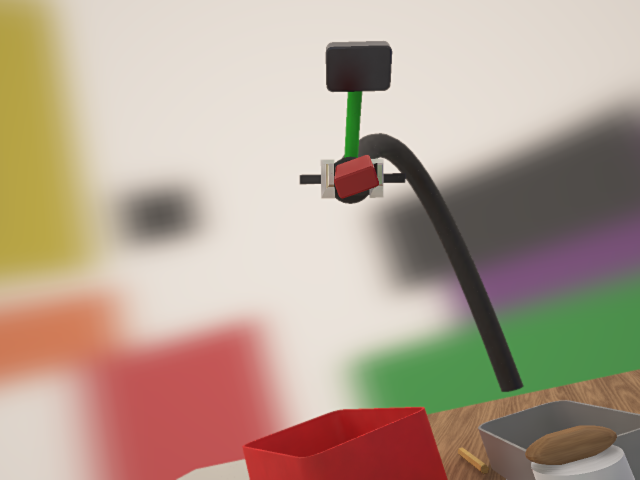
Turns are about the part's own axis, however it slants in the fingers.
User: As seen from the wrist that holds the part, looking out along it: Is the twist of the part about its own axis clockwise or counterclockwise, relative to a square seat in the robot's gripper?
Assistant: Clockwise
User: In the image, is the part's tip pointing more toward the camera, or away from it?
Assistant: Toward
